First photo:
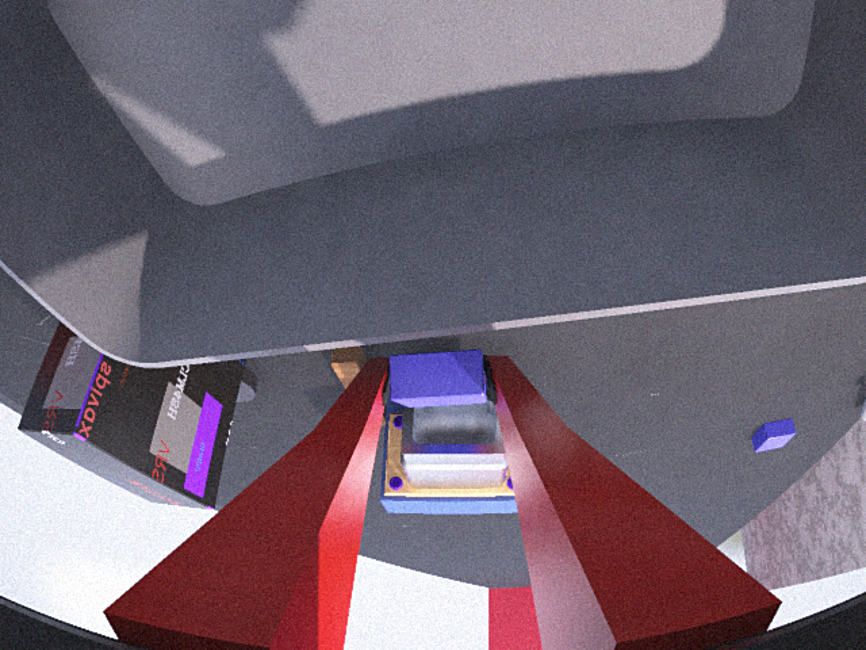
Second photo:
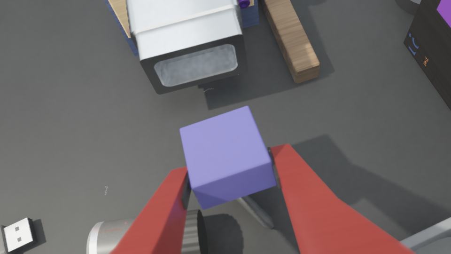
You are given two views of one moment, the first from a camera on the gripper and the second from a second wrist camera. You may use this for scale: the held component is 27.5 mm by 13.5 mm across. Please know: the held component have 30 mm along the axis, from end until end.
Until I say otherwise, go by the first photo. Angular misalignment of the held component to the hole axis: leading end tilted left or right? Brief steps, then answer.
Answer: Leading end at [445, 386]
20 mm back along its center line: [439, 379]
If it were straight, that would be at [443, 356]
The difference has a component of 5.4 px left
At about 3.22 px/mm, that's 5.4 / 3.22 = 1.7 mm
Its rear end leans asin(1.7 / 20) = 5° that way, so its leading end points right
Answer: Right
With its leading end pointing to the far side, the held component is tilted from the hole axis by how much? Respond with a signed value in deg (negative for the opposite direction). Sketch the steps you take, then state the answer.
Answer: Leading end at [445, 386]
20 mm back along its center line: [439, 379]
If it were straight, that would be at [443, 356]
The difference has a component of 20.0 px to the near side
At about 2.8 px/mm, that's 20.0 / 2.8 = 7.1 mm
Its rear end leans asin(7.1 / 20) = 21° that way, so its leading end points to the far side
Answer: 21
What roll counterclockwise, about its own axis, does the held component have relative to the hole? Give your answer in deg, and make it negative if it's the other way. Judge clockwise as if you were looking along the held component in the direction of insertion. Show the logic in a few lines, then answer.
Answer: Across its leading end, its midline runs from [408, 388] to [483, 383]
Matched to the hole, that would run from [408, 387] to [484, 384]
So it's rolled about 2° counterclockwise
Answer: 2
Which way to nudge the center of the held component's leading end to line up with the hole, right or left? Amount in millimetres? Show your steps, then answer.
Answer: Leading end at [445, 386], hole at [454, 421]
Gap along the axis ≈ 29.9 mm
Pushed straight in, it lands at [448, 420]
Its miss has a component of 5.9 px left
Scale that way ≈ 2.49 px/mm
Offset = 5.9 / 2.49 = 2.4 mm
Answer: 2.4 mm right
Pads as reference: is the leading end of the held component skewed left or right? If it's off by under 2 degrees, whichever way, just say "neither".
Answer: Right
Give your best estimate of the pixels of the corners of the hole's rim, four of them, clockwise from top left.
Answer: [414, 400], [495, 399], [496, 443], [412, 444]
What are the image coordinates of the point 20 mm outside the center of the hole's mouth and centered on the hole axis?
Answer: [453, 400]
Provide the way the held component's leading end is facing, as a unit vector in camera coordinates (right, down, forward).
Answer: [0.12, 0.23, 0.96]
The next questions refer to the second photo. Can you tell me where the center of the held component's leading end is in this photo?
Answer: [218, 128]
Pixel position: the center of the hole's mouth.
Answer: [197, 66]
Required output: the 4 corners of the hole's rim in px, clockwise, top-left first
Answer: [151, 63], [233, 42], [238, 69], [164, 88]
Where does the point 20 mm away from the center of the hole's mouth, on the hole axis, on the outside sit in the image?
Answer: [206, 107]
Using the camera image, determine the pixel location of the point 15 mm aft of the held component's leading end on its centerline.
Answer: [226, 155]
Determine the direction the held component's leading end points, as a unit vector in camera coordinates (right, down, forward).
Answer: [-0.21, -0.65, 0.73]
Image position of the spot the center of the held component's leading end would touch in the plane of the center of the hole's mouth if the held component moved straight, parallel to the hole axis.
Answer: [203, 65]
